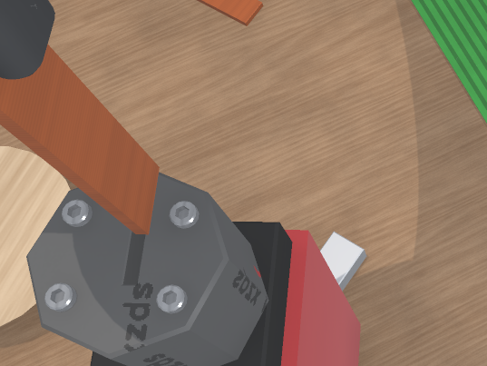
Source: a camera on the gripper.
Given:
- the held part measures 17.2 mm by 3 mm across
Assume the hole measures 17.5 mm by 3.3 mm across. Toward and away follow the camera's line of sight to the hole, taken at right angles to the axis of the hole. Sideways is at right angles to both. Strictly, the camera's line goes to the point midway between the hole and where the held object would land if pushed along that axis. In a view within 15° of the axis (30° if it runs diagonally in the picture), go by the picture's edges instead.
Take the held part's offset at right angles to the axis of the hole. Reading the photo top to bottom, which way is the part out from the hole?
Toward the top

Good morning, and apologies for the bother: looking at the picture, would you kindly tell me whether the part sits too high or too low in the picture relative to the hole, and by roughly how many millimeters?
Too high, by 11 mm
